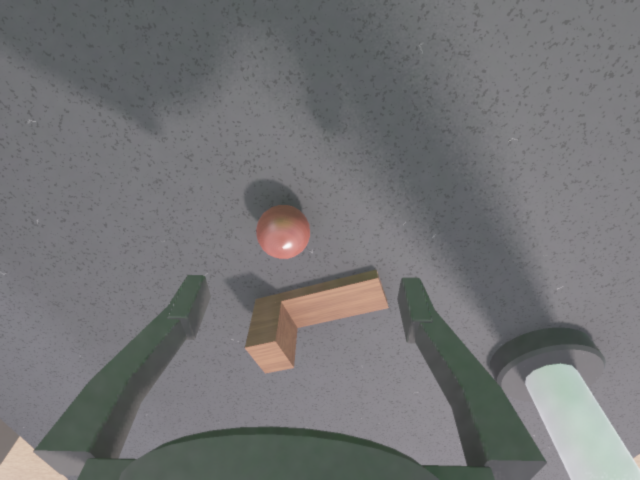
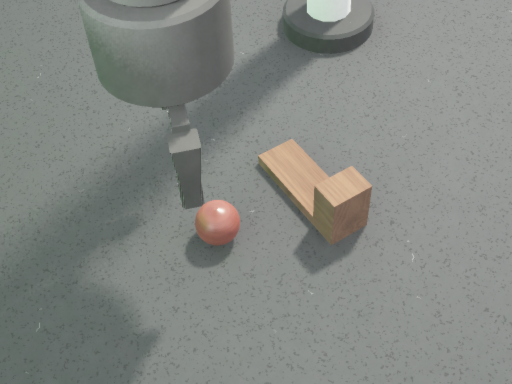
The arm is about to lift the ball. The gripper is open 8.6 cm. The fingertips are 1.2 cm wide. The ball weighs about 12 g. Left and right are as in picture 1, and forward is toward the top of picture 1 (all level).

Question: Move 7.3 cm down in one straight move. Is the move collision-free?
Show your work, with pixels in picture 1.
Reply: Path of the gripper's tip: (303, 287) to (310, 203)
Height above the table: 8.3 cm to 1.0 cm
Nothing is in the way.
Answer: Yes.
